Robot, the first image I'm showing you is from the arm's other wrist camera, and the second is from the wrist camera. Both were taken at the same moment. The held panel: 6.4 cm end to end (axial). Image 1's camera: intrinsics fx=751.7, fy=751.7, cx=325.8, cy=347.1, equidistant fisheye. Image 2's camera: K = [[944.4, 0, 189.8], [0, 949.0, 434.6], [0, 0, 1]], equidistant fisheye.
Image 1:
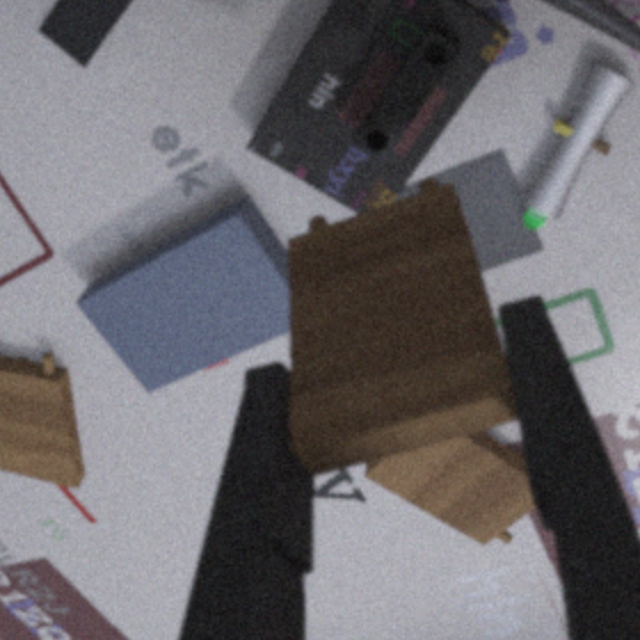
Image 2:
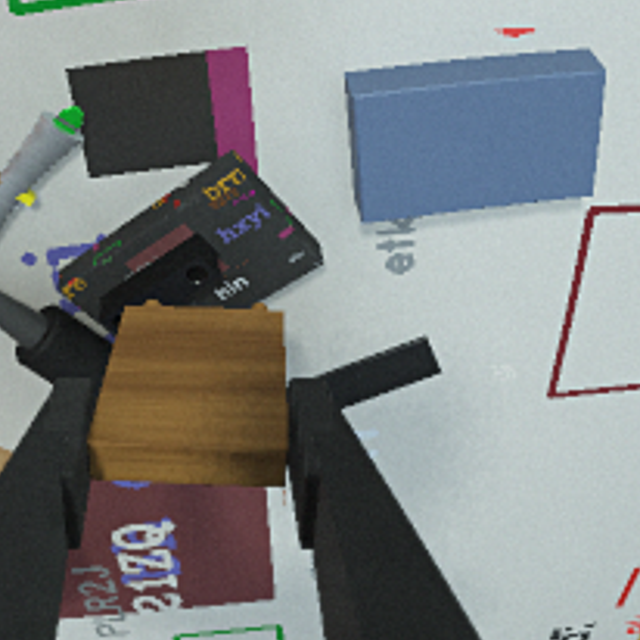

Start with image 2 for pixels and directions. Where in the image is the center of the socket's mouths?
(158,299)

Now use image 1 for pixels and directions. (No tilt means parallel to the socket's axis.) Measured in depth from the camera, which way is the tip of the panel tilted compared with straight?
Toward the camera

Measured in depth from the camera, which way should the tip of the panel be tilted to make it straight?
Away from the camera

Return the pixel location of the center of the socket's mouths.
(405,98)

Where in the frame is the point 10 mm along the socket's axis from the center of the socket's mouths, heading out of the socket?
(402,110)

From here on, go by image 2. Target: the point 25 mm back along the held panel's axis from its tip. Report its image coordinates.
(199,359)

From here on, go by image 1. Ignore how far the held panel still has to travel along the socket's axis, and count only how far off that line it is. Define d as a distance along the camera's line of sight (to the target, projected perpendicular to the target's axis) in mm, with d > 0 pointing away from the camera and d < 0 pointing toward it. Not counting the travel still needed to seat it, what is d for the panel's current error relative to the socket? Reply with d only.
19.1

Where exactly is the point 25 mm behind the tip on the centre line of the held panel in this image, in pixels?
(384,275)

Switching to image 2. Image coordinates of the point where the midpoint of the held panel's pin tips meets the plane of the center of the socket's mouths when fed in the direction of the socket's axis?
(201,253)

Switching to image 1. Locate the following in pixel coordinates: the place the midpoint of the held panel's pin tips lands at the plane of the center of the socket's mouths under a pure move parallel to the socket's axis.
(381,168)

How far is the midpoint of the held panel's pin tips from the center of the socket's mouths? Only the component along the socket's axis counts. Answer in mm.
21.4 mm

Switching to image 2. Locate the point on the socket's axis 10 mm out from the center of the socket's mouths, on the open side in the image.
(159,324)

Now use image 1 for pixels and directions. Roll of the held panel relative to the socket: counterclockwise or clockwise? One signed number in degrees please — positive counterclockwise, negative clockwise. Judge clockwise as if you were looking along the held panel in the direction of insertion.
-38

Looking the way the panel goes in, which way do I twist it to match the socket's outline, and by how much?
Counterclockwise, 38°

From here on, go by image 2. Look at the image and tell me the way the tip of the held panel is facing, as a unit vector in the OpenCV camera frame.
[0.07, -0.57, 0.82]

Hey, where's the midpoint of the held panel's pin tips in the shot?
(206,308)

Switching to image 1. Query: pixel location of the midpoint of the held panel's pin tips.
(372,202)

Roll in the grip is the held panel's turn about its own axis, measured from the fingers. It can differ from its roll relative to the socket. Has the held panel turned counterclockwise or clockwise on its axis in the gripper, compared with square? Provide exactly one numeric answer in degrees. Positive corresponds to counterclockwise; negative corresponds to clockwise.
0

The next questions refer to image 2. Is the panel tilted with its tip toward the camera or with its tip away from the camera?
It's tilted 15° with its tip away from the camera.

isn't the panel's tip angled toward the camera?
no

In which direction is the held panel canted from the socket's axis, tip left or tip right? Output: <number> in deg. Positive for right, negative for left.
+6

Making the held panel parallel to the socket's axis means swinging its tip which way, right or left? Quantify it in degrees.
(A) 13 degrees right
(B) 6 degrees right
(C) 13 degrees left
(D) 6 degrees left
D
